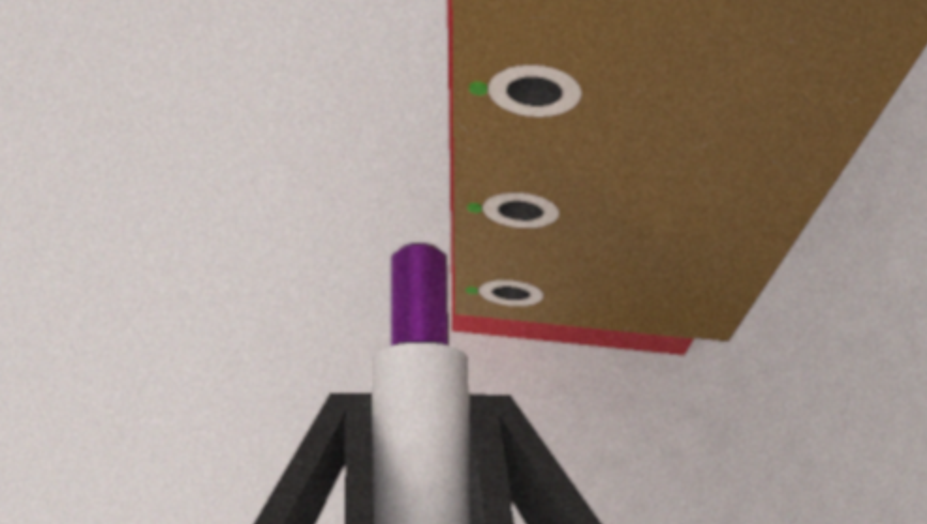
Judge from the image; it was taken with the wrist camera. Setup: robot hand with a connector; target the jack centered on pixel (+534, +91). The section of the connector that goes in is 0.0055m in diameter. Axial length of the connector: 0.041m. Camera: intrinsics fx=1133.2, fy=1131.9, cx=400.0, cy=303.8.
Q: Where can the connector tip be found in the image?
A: [418, 250]
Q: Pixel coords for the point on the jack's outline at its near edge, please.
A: [537, 75]
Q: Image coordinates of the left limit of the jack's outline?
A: [505, 88]
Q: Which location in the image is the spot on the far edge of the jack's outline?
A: [531, 106]
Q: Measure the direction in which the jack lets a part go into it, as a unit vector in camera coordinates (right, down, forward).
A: [0.13, -0.93, 0.36]
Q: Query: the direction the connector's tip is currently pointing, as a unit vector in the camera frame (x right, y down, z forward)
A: [0.00, -0.93, 0.37]
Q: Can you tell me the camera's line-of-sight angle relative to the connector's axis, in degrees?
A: 66°
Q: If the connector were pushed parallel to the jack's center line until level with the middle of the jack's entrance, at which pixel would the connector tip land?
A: [443, 68]
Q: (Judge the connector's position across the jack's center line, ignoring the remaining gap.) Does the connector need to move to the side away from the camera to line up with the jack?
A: Yes
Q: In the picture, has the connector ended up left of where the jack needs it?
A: Yes
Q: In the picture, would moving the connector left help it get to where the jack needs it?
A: No
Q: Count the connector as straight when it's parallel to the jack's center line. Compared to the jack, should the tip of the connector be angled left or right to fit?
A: Right.
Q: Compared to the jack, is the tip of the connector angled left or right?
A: Left.
